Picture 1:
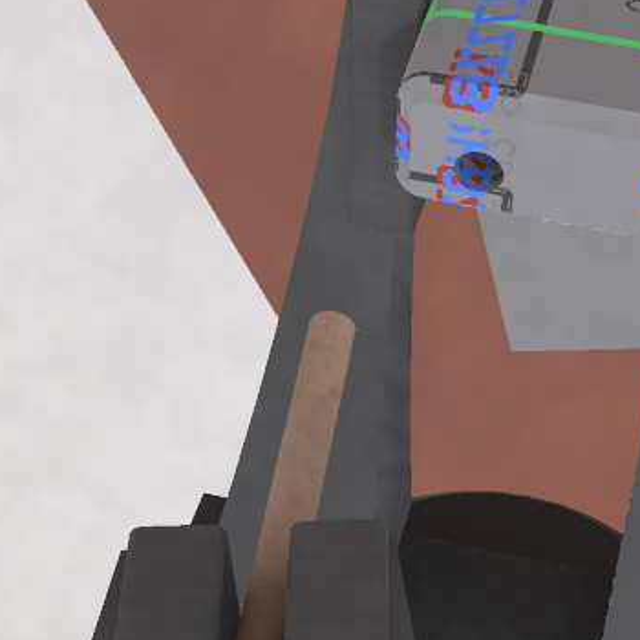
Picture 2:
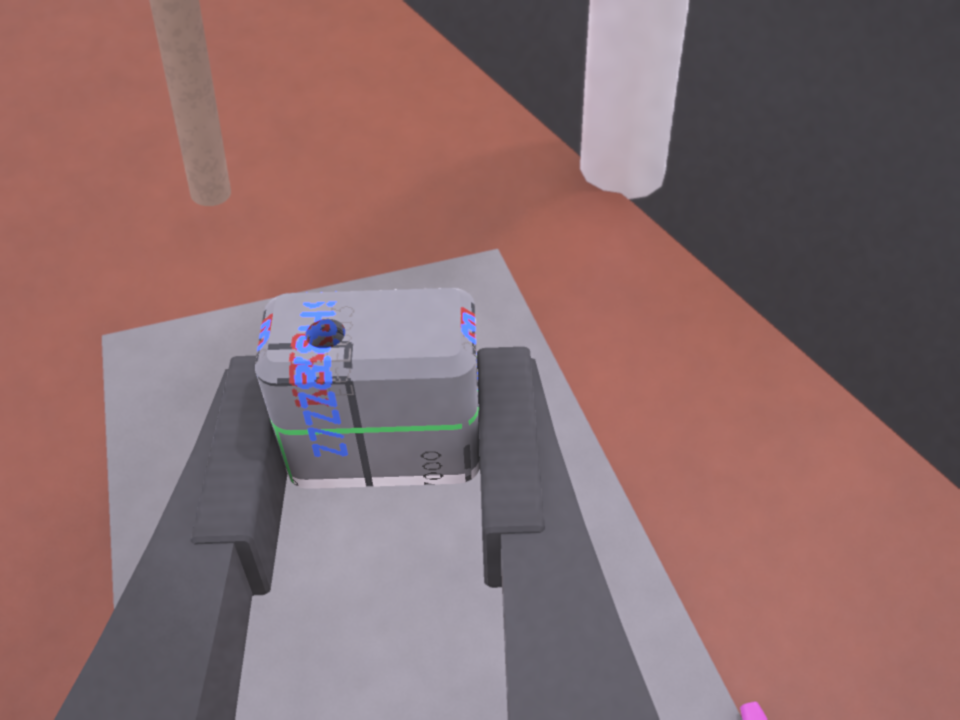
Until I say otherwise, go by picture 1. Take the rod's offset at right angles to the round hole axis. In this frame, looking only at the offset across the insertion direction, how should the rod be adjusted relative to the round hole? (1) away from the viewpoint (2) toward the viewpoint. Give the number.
2

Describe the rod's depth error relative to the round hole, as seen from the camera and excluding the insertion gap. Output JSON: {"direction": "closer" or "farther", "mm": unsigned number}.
{"direction": "farther", "mm": 2.4}

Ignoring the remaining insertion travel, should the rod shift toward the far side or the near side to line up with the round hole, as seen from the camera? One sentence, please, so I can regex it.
It should shift toward the near side.

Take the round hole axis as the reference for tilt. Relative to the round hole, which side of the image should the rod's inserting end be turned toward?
Right

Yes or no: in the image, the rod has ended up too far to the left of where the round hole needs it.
Yes
